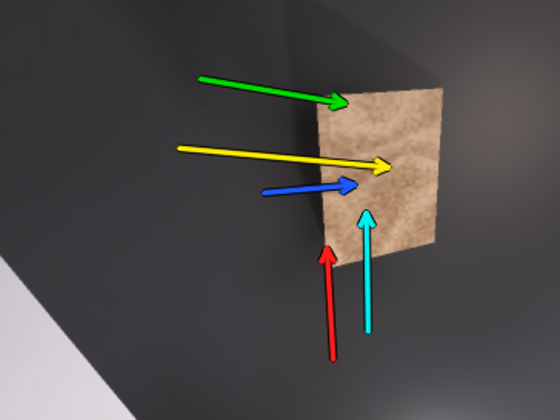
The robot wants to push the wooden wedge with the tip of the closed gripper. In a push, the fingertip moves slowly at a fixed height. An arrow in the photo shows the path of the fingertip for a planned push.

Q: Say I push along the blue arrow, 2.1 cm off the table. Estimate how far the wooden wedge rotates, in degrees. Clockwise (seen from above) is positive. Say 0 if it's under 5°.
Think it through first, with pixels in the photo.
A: The push goes from [264, 192] to [354, 184].
In the photo, it goes mostly right.
The center of mass is at [365, 179].
The push's line passes through the center of mass.
Pushing right, through the center of mass, slides it with almost no turn.
Answer: 0
